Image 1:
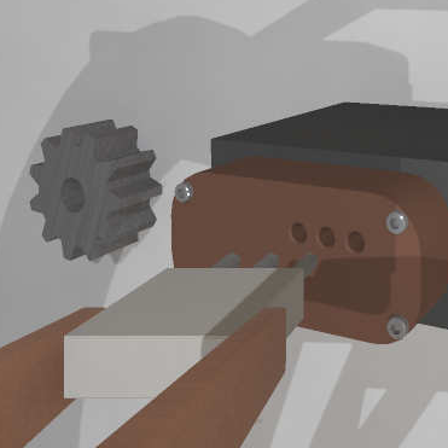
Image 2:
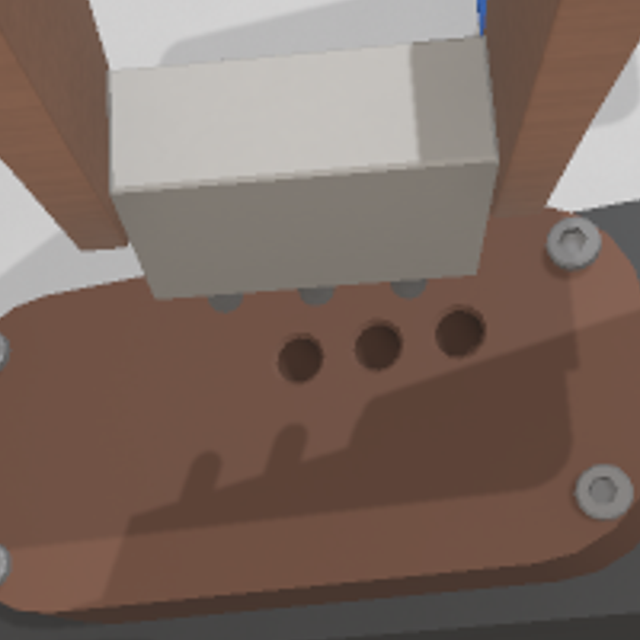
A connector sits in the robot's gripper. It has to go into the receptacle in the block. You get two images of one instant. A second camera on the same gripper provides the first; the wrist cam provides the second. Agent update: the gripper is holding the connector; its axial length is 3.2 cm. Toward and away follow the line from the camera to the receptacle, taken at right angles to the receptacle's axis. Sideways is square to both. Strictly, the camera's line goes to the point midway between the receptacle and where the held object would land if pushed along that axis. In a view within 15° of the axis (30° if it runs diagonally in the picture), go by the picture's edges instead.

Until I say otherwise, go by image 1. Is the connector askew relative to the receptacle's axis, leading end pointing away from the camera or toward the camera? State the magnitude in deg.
Away, 15°

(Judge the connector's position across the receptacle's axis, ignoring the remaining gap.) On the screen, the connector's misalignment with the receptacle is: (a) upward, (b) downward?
(a) upward

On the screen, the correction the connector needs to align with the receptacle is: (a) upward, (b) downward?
(b) downward

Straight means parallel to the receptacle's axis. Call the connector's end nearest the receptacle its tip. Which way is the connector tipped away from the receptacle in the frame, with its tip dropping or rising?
rising

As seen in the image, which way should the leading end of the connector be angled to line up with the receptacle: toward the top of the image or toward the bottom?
bottom

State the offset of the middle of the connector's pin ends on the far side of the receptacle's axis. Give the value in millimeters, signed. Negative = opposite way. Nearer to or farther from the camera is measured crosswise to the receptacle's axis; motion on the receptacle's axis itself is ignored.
0.1
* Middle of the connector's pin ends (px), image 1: [271, 260]
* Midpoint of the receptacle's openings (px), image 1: [325, 238]
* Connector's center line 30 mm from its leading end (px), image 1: [157, 361]
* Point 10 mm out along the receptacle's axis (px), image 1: [291, 259]
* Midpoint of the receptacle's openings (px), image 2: [375, 346]
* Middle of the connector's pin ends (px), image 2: [316, 289]
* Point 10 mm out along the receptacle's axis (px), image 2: [343, 316]
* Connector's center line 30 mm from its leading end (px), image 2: [298, 123]
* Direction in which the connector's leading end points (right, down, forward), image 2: [0.10, 0.27, 0.96]
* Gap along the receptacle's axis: 14.1 mm
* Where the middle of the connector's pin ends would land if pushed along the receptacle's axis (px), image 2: [363, 333]
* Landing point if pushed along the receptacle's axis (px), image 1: [321, 231]
